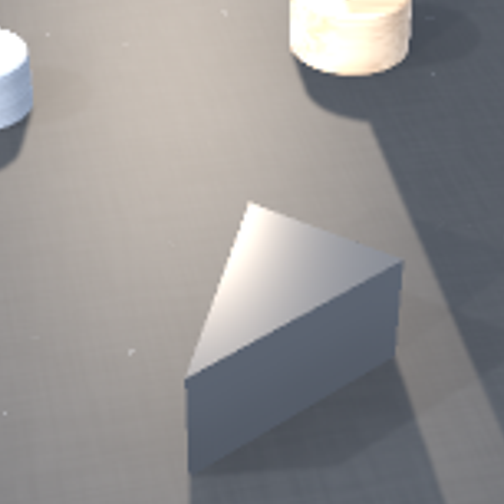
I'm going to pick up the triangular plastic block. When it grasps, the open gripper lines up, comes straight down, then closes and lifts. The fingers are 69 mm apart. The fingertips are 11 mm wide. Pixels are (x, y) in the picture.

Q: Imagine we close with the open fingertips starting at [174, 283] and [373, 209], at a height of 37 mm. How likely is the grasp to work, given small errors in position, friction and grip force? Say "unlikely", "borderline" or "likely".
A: borderline
